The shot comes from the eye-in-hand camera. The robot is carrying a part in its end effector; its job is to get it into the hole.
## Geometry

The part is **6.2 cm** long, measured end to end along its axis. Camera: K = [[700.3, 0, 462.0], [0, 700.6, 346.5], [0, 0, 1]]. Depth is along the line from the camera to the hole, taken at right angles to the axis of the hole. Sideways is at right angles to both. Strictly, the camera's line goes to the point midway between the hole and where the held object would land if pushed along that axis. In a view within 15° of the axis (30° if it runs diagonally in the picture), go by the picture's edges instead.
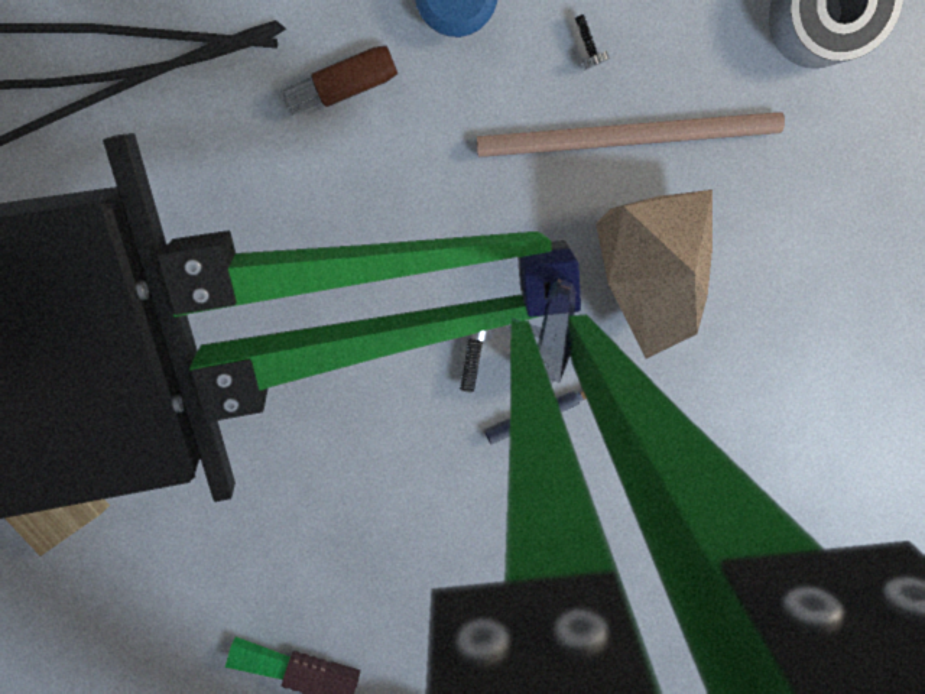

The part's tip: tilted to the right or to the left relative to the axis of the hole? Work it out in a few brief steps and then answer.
Tip at (563, 280)
50 mm back along its center line: (554, 343)
If it were straight, that would be at (598, 351)
The difference has a component of 36.7 px to the left
At about 4.67 px/mm, that's 36.7 / 4.67 = 7.9 mm
Its rear end leans asin(7.9 / 50) = 9° that way, so its tip points to the right
Answer: Right
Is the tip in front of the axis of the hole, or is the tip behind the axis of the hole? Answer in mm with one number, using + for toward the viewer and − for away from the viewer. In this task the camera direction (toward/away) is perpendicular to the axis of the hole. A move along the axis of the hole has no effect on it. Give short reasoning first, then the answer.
Tip at (563, 280), hole at (552, 289)
Gap along the axis ≈ 1.1 mm
Pushed straight in, it lands at (563, 279)
Its miss has a component of 4.7 px toward the viewer
Scale that way ≈ 3.31 px/mm
Offset = 4.7 / 3.31 = 1.4 mm
Answer: 1.4
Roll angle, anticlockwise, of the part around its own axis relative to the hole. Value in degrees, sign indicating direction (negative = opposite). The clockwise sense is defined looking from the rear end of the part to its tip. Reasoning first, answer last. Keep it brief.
Across its tip, its midline runs from (556, 278) to (570, 283)
Matched to the hole, that would run from (556, 281) to (571, 280)
So it's rolled about 23° clockwise
Answer: -23
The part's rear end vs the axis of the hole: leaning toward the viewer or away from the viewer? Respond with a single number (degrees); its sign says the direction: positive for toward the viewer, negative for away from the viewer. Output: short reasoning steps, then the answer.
Tip at (563, 280)
50 mm back along its center line: (554, 343)
If it were straight, that would be at (598, 351)
The difference has a component of 23.0 px toward the viewer
At about 4.19 px/mm, that's 23.0 / 4.19 = 5.5 mm
Its rear end leans asin(5.5 / 50) = 6° that way, so its tip points away from the viewer
Answer: 6
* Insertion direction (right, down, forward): [-0.01, -0.39, 0.92]
